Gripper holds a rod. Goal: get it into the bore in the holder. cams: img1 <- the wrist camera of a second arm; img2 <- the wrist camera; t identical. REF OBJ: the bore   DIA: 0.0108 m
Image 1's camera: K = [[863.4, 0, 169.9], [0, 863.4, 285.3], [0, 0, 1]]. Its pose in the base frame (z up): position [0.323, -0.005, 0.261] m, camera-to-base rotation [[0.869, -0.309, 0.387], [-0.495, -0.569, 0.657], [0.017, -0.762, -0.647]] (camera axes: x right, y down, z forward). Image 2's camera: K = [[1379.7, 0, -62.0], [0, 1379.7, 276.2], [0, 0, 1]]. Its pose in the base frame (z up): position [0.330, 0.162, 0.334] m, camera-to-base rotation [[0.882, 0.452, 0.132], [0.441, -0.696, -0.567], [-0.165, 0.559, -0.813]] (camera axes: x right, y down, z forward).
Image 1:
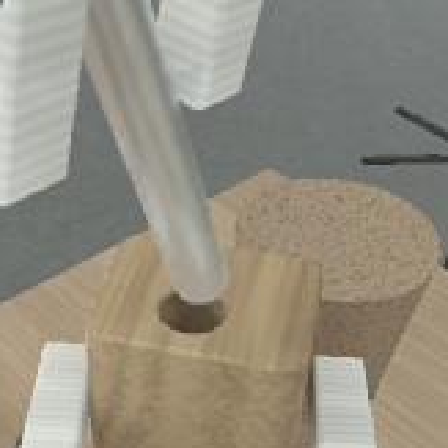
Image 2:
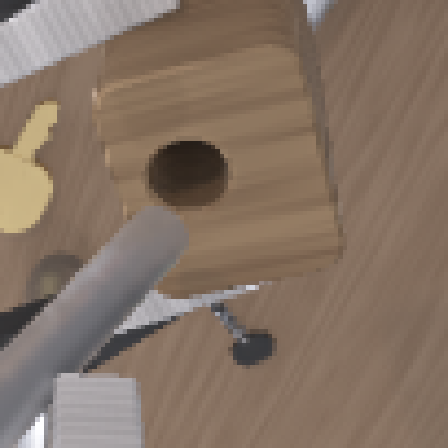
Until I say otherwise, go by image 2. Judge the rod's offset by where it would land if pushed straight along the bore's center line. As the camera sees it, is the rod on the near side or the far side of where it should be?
the far side
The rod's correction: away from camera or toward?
Toward the camera.
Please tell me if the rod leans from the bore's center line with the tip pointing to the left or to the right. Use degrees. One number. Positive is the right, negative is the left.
+23
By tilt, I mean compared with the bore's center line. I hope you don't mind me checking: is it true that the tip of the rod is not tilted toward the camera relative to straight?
Yes
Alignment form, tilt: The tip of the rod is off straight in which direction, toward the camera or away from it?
The tip is off straight by 2° away from the camera.
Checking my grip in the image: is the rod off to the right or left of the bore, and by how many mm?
Left, 3.5 mm
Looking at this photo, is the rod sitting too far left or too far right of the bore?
It's sitting too far left.
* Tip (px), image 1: (201, 279)
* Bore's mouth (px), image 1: (192, 307)
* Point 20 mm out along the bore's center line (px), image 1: (197, 203)
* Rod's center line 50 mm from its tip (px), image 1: (111, 20)
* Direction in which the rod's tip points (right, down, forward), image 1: [0.21, 0.51, 0.84]
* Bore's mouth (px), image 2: (188, 177)
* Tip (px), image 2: (159, 234)
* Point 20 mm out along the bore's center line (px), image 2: (186, 259)
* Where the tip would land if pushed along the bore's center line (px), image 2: (161, 196)
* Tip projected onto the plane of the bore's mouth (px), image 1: (199, 327)
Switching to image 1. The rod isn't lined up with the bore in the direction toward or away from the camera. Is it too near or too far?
Too near
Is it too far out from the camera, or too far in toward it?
Too far in toward the camera, 4.5 mm.
